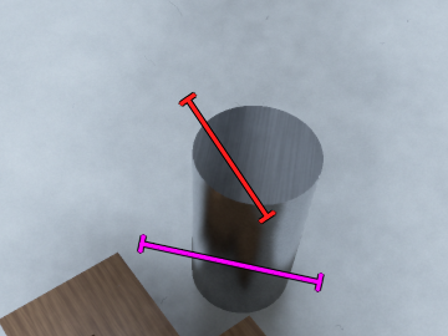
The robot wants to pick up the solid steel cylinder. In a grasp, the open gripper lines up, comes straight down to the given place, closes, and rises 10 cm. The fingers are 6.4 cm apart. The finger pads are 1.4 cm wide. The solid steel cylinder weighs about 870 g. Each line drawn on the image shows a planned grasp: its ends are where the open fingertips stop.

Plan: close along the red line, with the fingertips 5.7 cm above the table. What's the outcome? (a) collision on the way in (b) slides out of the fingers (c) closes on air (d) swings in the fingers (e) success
a
